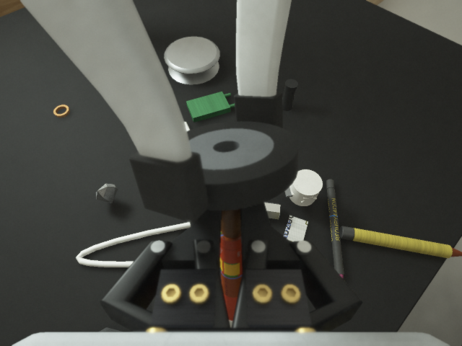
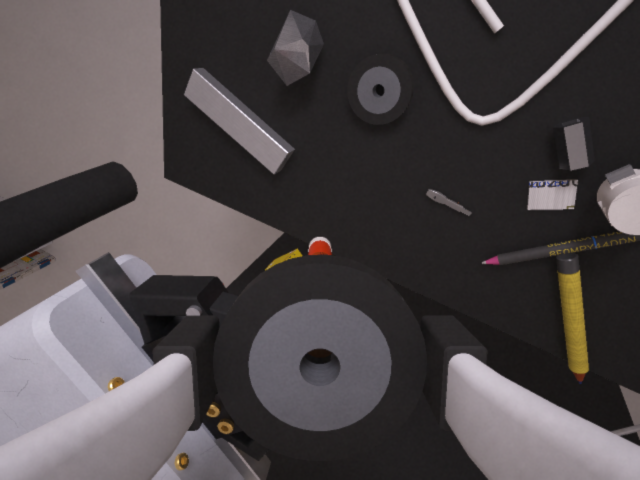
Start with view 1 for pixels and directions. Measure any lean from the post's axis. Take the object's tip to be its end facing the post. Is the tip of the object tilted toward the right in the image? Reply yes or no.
yes

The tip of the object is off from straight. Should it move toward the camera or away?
away

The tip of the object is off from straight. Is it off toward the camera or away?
toward

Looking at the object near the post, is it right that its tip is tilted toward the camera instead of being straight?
Yes
